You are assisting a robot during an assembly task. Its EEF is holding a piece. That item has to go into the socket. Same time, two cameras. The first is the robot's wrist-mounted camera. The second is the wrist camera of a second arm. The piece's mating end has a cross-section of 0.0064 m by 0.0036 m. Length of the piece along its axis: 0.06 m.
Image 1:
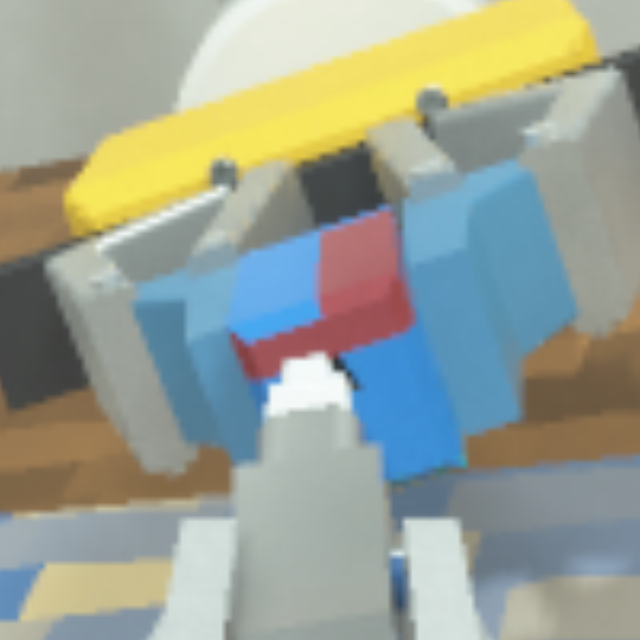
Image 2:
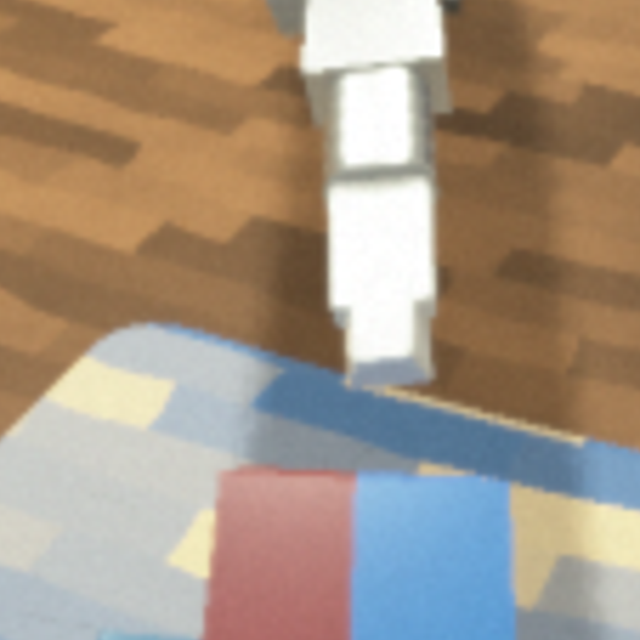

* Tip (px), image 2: (386, 372)
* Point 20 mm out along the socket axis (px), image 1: (320, 453)
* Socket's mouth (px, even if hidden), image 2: (384, 526)
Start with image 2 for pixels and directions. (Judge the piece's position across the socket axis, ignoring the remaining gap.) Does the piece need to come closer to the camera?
No.
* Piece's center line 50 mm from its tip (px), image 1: (317, 594)
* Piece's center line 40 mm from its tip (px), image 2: (376, 26)
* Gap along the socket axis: 0.011 m
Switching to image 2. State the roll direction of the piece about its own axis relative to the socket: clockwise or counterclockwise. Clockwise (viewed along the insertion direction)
Clockwise
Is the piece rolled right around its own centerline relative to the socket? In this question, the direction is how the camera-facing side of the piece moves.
No
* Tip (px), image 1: (308, 374)
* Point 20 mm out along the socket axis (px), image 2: (389, 321)
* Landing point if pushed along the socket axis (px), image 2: (383, 488)
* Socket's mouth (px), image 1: (323, 380)
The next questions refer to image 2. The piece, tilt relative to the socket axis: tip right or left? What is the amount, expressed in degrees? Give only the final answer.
Right, 3 degrees
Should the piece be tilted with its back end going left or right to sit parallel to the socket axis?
Right
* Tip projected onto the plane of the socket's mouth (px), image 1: (310, 339)
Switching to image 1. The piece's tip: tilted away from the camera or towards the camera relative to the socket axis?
Away
